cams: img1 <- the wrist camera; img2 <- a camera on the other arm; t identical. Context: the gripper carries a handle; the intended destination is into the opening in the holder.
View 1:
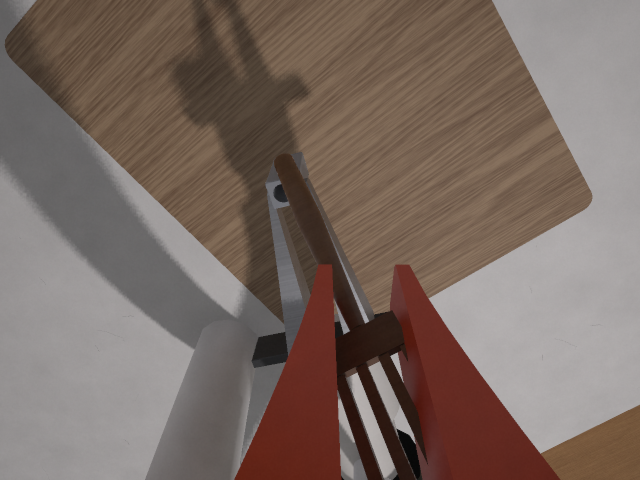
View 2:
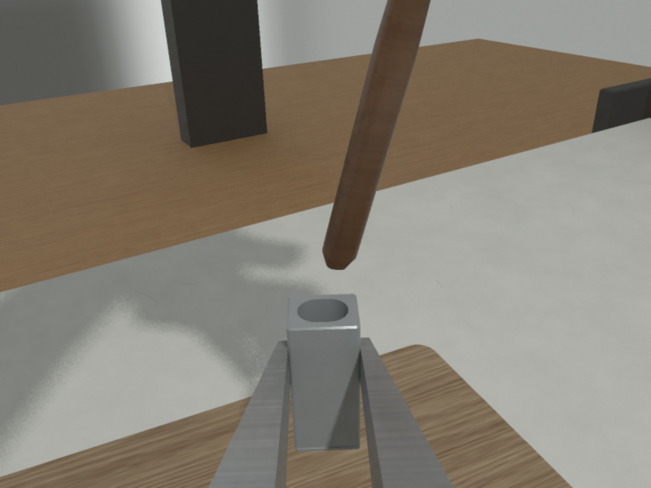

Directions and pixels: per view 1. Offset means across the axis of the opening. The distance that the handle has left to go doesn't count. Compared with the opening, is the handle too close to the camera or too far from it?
Too close
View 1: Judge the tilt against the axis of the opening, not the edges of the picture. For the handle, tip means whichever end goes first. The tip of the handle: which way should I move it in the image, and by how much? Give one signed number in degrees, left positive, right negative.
-15.3°
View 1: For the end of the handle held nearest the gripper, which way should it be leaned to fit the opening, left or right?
left
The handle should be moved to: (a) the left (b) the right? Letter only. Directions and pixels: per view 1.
b
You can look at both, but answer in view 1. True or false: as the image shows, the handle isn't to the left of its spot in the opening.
False
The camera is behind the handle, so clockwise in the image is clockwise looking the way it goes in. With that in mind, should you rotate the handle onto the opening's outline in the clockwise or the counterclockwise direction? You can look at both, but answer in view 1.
Rotate it in the clockwise direction.
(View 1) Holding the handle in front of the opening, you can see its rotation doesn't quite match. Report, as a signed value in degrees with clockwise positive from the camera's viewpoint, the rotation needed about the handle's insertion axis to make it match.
+9.5 degrees
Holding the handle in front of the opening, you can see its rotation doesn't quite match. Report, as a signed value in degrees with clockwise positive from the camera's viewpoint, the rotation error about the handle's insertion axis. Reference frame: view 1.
-9.5 degrees
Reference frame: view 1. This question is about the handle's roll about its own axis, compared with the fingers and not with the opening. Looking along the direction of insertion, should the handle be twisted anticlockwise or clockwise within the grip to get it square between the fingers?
clockwise
